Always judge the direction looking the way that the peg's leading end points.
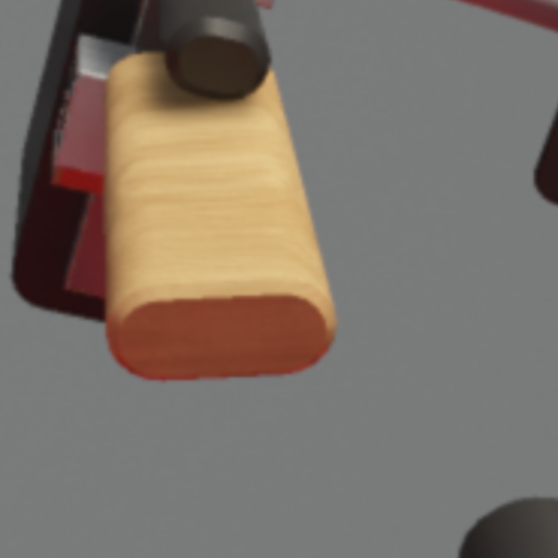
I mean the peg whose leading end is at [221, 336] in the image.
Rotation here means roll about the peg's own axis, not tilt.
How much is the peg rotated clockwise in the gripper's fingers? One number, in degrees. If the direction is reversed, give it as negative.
17.6
